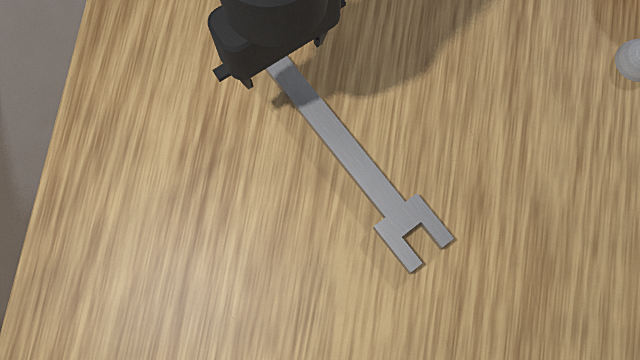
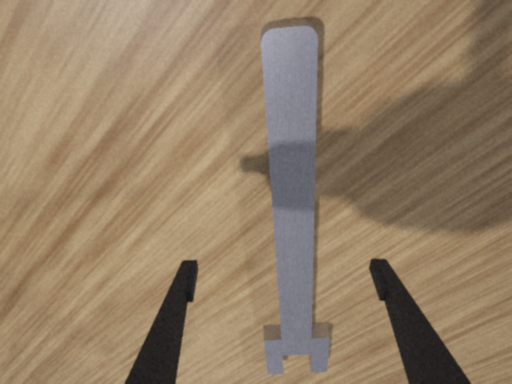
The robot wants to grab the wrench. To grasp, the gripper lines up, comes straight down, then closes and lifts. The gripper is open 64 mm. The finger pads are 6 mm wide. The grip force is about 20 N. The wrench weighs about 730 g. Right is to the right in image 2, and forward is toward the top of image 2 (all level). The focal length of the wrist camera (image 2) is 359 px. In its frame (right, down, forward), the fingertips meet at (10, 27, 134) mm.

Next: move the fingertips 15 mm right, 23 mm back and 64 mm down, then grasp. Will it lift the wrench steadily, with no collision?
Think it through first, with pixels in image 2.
Open fingertips: (243, 204) and (358, 203)
Their height above the table: 9 mm
Way in: clear.
The fingers overlap it by 5 mm from their tips.
Width at the pads: 22 mm
Once gripped, the pads press on it head-on.
Weight: about 730 g
Center of mass: (294, 269), 56 mm horizontally from the middle of where it's gripped
That's more twist than the pads can resist.
Answer: No.
